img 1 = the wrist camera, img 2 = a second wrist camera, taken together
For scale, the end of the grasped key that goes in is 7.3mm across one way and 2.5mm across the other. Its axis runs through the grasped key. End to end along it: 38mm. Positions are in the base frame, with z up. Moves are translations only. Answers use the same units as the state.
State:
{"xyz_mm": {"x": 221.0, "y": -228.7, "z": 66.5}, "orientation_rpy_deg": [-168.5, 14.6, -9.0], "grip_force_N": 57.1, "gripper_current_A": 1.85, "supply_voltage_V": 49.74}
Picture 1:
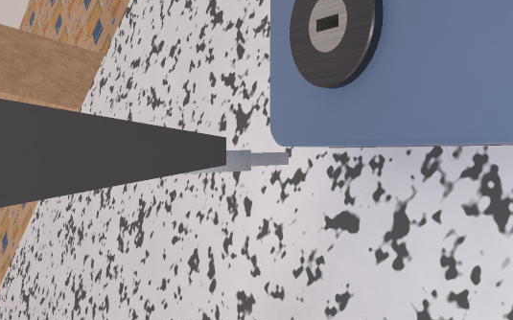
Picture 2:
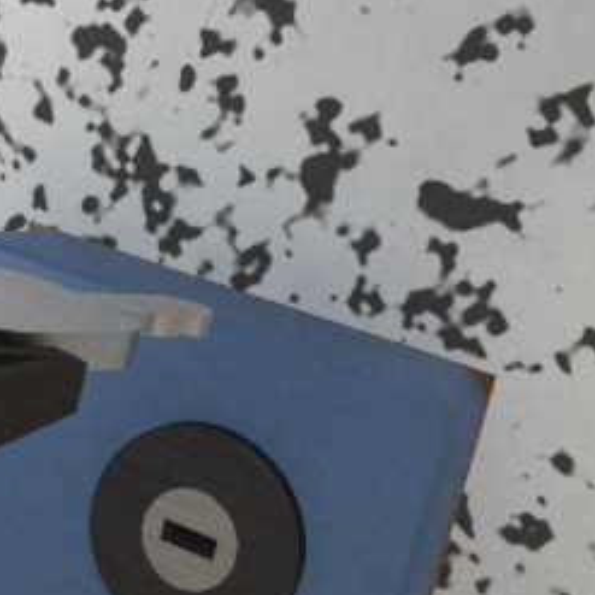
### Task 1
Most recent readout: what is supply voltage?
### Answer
49.74 V
